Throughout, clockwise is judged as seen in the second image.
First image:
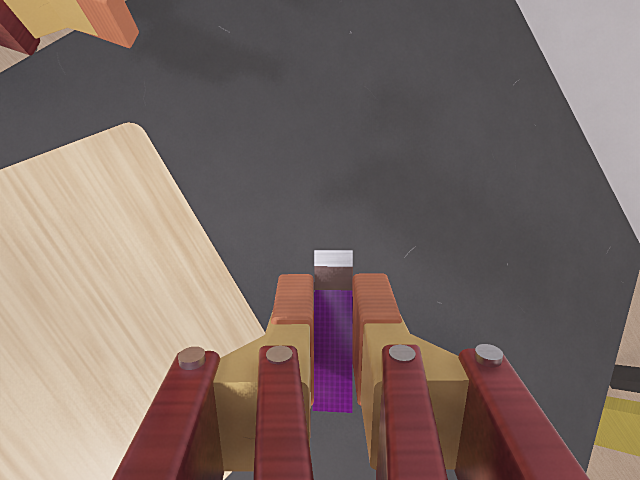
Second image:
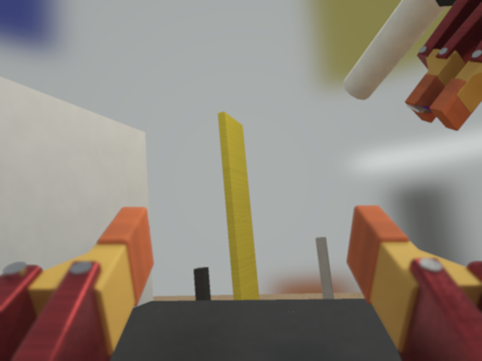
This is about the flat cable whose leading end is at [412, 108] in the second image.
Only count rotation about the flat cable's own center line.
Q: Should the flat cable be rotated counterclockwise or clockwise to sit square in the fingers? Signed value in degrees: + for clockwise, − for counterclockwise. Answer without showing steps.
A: -9

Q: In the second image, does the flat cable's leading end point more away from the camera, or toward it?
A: toward
